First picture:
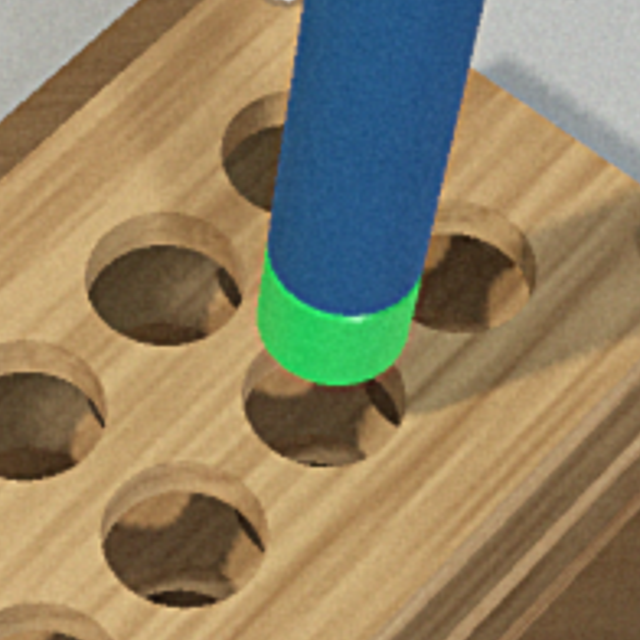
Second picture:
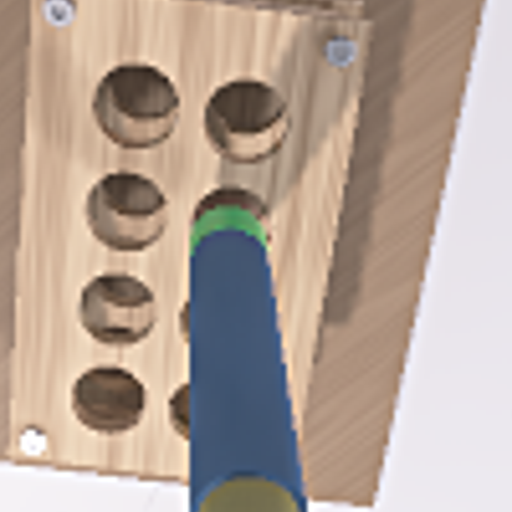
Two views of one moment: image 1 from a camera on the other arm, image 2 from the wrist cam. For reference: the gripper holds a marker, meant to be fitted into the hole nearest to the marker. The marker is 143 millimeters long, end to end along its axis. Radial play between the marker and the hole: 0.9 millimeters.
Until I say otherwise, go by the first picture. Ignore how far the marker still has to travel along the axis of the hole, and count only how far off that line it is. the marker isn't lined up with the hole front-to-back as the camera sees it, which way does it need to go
forward, toward the camera

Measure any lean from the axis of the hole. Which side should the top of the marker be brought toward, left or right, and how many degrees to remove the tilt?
Left, 2°

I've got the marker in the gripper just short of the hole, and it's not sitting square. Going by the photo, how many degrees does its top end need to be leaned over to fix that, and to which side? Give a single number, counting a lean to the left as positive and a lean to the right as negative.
2°

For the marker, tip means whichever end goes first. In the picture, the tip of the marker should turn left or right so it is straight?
right
